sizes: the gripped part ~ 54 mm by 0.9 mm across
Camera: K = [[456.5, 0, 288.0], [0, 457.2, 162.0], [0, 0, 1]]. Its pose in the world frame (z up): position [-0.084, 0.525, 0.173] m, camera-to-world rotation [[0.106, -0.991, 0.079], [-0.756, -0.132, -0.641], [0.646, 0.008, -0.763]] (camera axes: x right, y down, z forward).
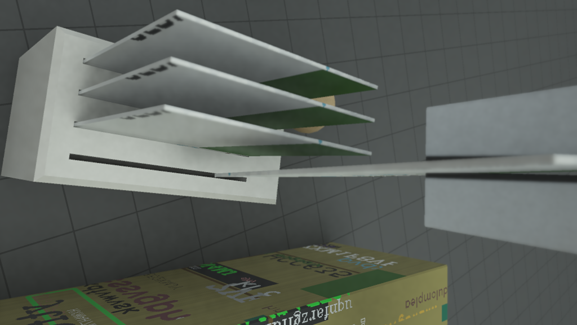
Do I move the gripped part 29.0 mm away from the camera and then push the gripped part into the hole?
Not yet. That move goes the wrong way. Swing the gripped part's rear end 2 degrees down in the image and 9 degrees away from the camera, pivoting on its leading end. Turn it 7 degrees clockwise, as seen from its rear end. Shift the gripped part 29.0 mm toward the camera. Then guide it straight in.
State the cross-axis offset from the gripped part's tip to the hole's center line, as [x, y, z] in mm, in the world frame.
[-2.4, 28.9, 0.0]
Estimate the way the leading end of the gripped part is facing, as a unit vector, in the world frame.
[-0.03, -0.15, -0.99]
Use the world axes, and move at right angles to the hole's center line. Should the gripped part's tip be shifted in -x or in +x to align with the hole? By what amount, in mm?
-x, 2.4 mm
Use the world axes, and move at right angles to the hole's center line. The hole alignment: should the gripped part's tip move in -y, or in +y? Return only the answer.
+y
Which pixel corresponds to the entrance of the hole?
[169, 169]
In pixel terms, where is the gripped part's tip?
[301, 175]
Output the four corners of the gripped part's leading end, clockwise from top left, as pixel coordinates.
[219, 173], [369, 173], [369, 176], [219, 177]
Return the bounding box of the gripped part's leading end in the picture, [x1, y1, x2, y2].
[219, 173, 369, 177]
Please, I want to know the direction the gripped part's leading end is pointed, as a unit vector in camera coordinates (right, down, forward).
[-0.52, 0.04, 0.85]
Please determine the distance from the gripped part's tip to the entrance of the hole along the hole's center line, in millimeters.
25.0 mm
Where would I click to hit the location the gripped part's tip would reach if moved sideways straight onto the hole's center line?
[214, 171]
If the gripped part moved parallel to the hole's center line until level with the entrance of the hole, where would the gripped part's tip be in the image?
[251, 172]
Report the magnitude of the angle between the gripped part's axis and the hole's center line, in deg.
9 degrees
